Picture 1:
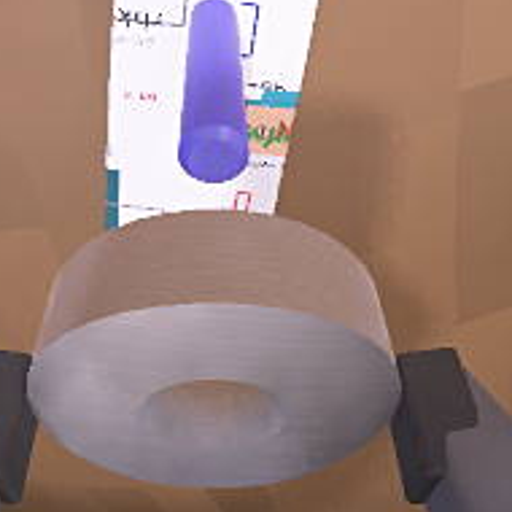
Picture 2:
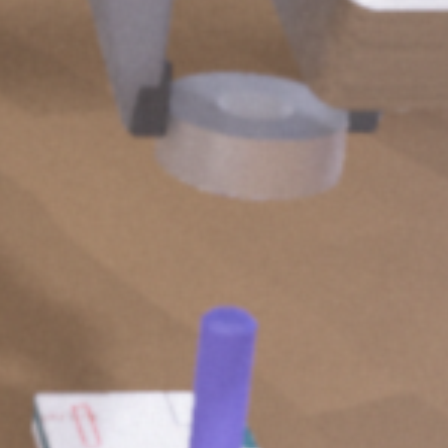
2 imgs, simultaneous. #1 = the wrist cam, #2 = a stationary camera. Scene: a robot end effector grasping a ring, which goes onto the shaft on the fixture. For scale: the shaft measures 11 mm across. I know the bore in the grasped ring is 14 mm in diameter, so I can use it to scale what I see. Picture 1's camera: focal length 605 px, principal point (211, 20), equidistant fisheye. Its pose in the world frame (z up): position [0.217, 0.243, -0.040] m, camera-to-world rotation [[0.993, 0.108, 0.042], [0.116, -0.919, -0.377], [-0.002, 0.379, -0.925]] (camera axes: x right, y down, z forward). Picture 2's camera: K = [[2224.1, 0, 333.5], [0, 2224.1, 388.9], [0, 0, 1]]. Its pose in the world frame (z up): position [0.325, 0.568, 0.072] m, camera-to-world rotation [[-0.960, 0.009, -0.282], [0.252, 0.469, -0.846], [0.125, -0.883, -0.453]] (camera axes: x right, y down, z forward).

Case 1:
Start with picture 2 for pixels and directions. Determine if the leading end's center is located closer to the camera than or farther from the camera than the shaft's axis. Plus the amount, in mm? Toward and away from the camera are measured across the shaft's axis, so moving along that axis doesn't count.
Closer, 0.3 mm
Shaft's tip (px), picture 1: (213, 160)
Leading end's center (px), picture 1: (213, 328)
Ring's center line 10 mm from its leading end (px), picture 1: (213, 406)
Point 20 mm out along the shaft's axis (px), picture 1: (213, 254)
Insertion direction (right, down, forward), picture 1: [0.00, -0.38, 0.93]
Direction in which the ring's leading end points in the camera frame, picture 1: [0.00, -0.38, 0.93]
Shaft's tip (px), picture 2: (229, 315)
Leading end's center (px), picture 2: (247, 163)
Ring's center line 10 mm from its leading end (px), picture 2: (253, 113)
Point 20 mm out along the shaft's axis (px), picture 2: (240, 221)
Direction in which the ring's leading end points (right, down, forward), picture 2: [-0.13, 0.88, 0.45]
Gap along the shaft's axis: 32.0 mm
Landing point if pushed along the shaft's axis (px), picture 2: (230, 316)
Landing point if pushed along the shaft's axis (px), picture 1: (213, 159)
